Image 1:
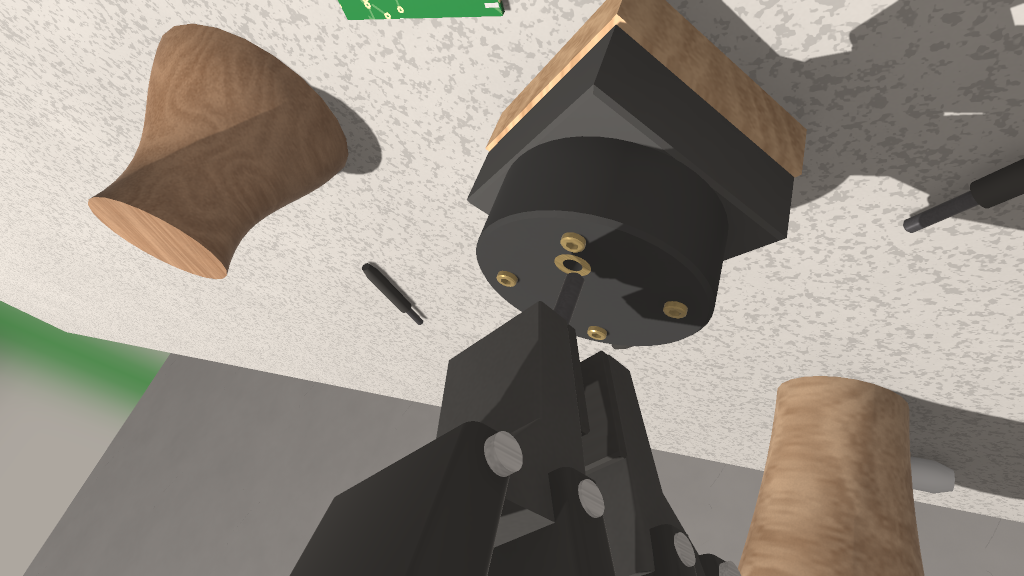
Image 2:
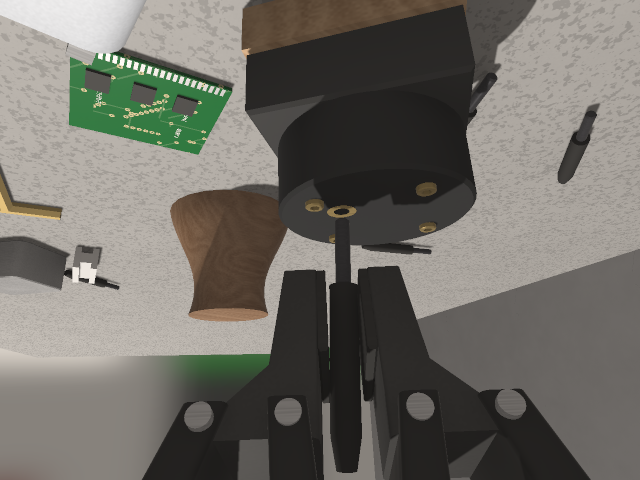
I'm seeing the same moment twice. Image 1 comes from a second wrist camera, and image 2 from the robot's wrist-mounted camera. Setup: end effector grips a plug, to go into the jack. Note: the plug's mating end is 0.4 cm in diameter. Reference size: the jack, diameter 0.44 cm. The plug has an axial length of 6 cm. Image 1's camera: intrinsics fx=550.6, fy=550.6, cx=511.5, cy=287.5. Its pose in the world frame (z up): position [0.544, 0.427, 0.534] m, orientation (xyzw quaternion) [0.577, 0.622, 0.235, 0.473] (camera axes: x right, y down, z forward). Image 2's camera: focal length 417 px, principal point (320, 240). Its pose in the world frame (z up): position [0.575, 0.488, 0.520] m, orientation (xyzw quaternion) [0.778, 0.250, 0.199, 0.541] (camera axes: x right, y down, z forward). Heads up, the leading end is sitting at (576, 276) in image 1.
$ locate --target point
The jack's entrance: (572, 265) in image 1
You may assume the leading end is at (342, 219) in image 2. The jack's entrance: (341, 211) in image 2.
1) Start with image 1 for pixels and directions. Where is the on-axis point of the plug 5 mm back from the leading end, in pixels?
(568, 296)
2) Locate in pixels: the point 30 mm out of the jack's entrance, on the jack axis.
(530, 394)
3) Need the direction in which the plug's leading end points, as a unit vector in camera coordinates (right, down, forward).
[0.35, -0.82, 0.46]
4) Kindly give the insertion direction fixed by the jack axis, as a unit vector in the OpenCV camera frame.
[0.32, -0.84, 0.44]
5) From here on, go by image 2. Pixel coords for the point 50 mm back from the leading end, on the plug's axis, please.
(345, 422)
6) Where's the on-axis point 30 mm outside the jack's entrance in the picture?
(348, 321)
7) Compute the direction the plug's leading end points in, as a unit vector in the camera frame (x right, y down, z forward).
[0.00, -0.94, 0.33]
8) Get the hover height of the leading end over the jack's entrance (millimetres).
3.3 mm
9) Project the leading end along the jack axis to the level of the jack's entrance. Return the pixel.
(341, 208)
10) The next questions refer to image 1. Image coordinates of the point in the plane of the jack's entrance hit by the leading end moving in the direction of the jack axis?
(580, 263)
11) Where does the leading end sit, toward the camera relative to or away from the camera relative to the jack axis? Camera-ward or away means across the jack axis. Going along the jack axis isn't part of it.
toward
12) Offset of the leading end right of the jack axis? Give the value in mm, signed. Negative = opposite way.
1.4
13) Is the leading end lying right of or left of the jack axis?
right
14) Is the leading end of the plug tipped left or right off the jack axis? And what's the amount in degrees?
right, 2°
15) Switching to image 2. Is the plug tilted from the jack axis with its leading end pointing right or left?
right
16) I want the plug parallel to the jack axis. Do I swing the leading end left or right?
left
